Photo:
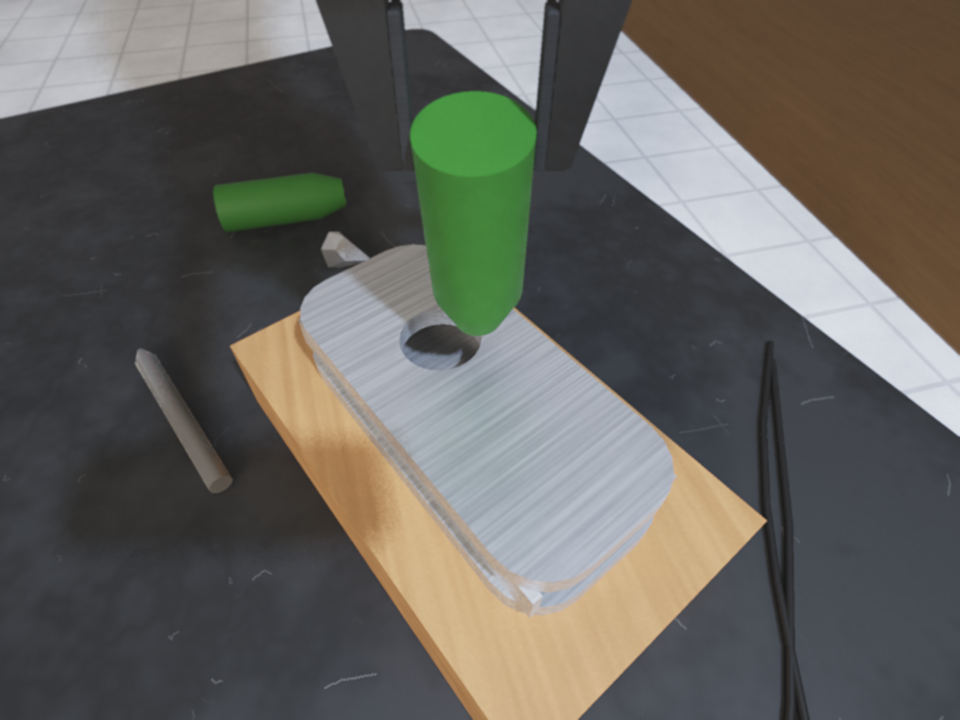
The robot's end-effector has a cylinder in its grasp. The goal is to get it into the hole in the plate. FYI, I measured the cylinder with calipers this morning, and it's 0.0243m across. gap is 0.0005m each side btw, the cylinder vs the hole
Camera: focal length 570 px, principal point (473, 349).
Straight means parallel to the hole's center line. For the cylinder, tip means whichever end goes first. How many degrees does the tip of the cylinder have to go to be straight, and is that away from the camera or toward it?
10.2°, toward the camera
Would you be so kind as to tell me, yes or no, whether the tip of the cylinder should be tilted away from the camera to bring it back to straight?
No
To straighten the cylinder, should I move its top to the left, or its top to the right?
Top to the right
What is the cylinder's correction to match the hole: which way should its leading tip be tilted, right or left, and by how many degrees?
Left, 1.7 degrees
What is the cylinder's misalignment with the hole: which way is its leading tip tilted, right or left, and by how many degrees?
Right, 1.7 degrees
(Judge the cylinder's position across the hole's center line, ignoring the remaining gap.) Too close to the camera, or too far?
Too close.
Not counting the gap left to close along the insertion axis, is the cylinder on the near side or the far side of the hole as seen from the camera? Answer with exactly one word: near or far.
near
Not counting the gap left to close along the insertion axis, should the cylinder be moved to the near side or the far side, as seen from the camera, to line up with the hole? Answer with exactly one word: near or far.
far
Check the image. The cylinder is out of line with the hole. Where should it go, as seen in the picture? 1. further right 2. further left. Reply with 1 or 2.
2
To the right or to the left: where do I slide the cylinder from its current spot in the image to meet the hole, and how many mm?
To the left, 11.5 mm
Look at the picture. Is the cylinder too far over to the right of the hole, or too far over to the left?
right
